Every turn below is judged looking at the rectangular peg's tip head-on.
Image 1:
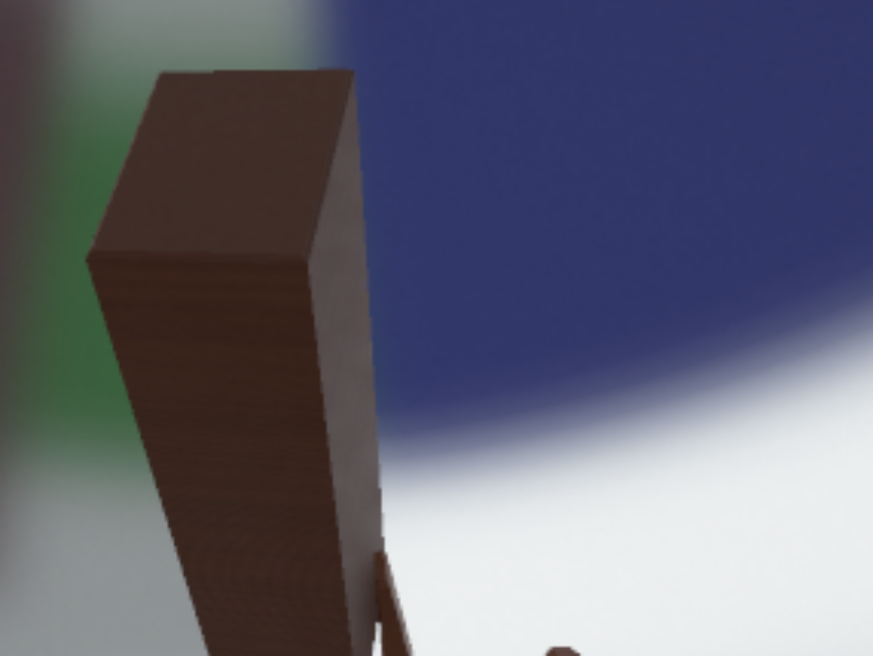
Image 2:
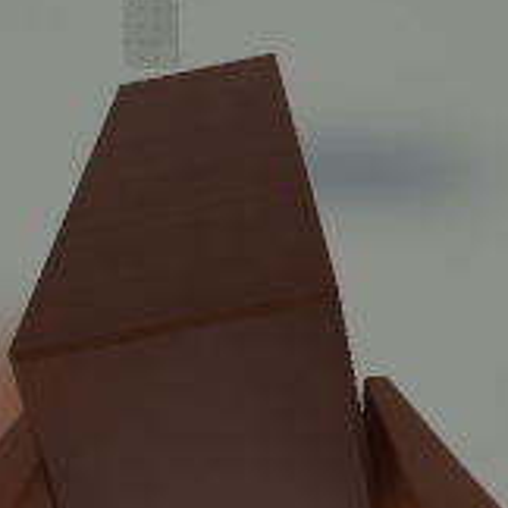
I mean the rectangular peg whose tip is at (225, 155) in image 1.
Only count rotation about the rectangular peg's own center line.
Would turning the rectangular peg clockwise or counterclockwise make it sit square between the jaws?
Counterclockwise
